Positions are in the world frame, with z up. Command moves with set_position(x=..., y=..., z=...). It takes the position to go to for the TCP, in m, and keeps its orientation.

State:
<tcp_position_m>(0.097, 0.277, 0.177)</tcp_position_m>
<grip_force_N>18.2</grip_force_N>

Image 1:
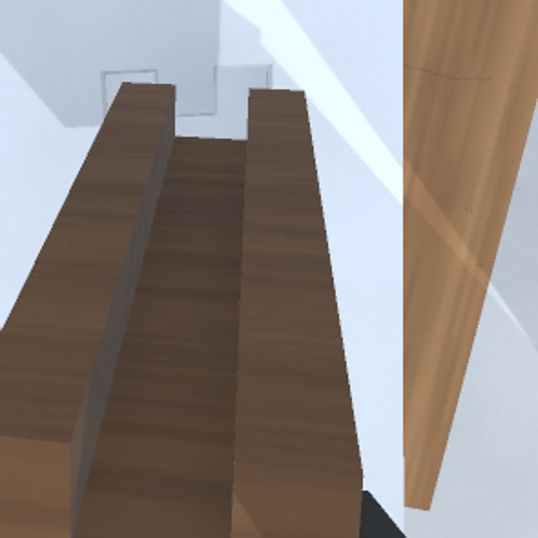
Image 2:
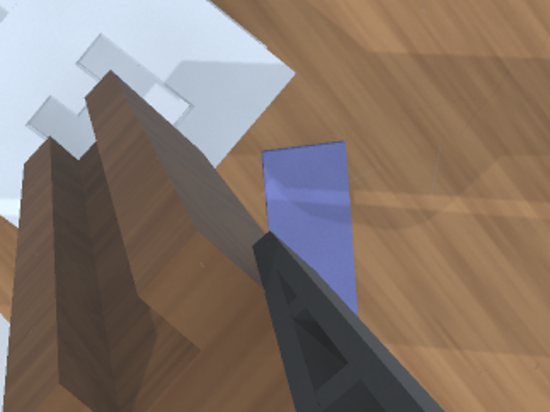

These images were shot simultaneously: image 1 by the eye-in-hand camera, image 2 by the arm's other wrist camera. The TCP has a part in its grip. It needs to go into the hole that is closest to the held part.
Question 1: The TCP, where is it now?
(0.097, 0.277, 0.177)
